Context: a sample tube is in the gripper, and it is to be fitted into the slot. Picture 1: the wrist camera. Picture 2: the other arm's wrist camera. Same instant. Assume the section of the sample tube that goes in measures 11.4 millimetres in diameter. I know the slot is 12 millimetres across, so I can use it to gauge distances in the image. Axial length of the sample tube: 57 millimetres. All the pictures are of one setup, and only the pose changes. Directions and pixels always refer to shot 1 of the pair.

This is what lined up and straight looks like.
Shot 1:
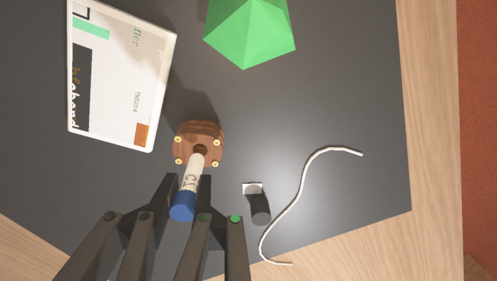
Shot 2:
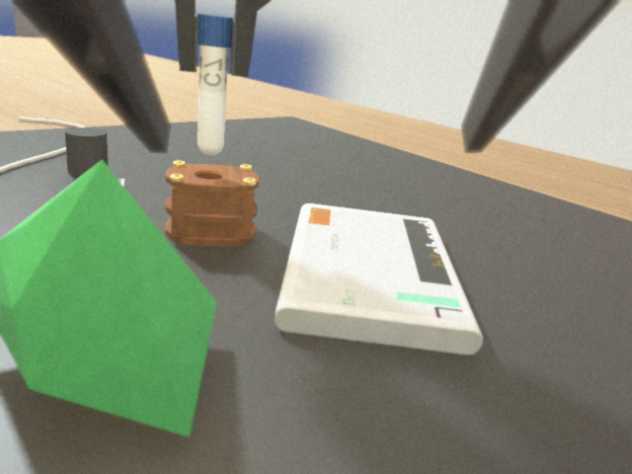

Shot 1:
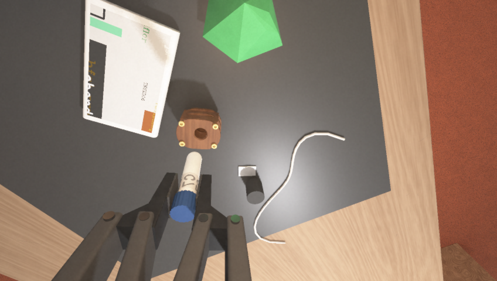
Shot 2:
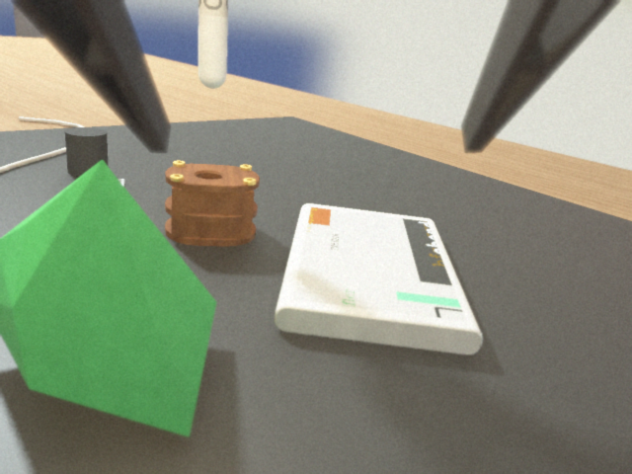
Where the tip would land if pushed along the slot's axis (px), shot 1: (200, 132)
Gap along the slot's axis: 38.2 mm
